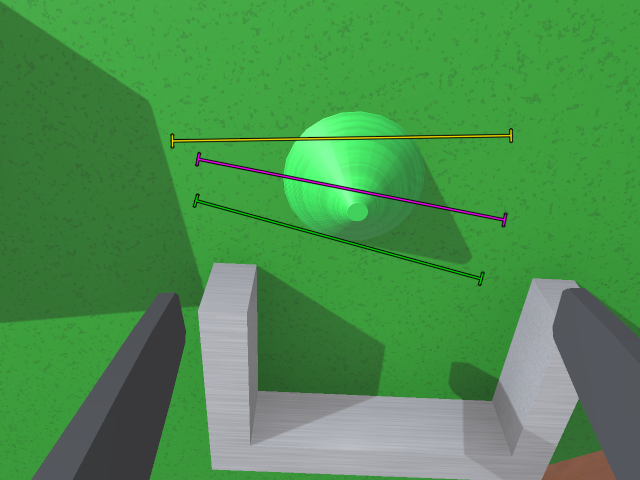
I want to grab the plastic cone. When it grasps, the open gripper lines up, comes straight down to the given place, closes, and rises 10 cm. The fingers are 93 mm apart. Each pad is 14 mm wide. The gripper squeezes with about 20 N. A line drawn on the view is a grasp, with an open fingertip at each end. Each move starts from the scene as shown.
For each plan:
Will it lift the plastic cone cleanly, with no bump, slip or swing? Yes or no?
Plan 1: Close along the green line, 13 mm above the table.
No
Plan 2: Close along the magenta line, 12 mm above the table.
No
